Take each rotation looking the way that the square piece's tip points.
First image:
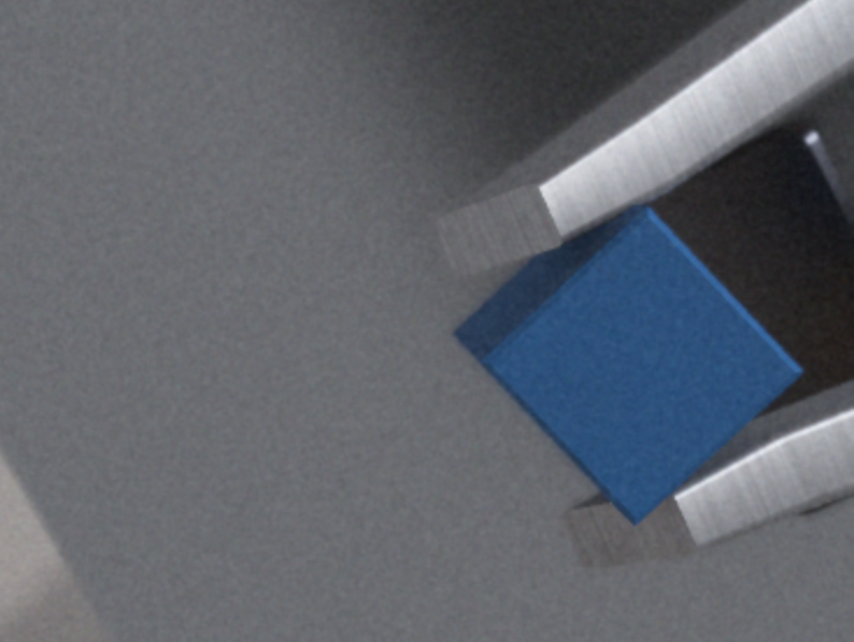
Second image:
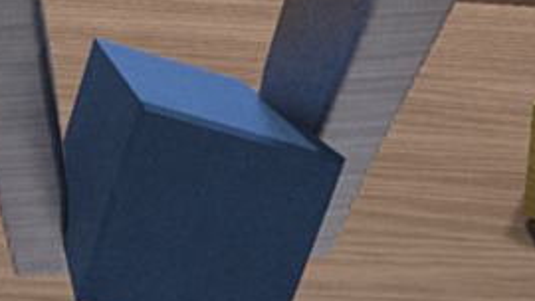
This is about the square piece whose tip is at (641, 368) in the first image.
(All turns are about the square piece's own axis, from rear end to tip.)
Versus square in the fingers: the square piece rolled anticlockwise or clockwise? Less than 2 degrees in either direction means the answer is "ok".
Clockwise
